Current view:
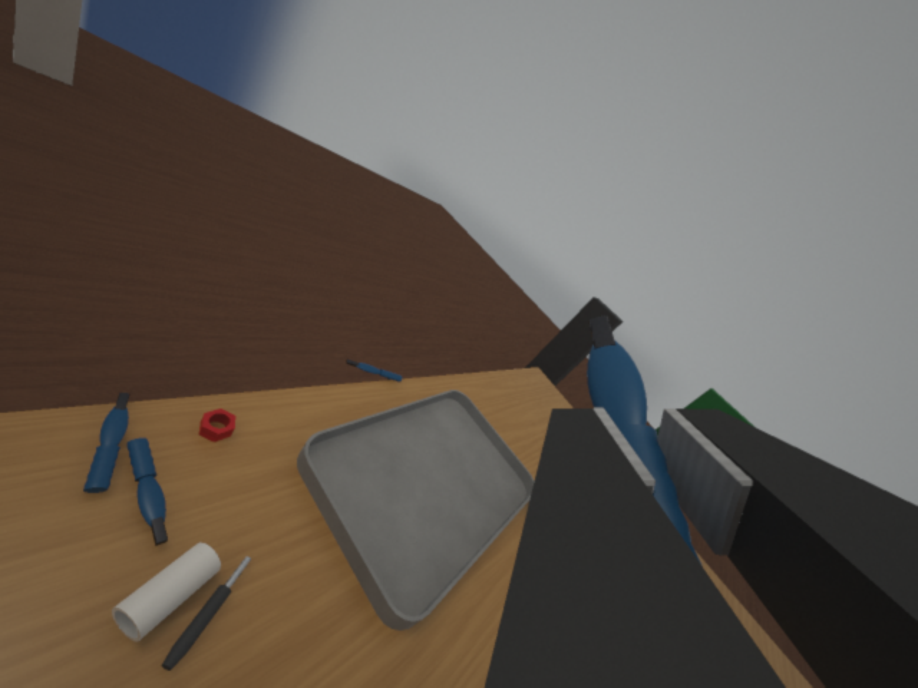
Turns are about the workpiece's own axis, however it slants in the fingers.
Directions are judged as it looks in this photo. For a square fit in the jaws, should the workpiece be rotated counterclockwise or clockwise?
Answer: clockwise

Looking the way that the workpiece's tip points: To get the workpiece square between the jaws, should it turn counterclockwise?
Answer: no

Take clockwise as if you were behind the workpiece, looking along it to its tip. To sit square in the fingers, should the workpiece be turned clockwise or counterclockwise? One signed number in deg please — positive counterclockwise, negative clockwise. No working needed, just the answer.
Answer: -23
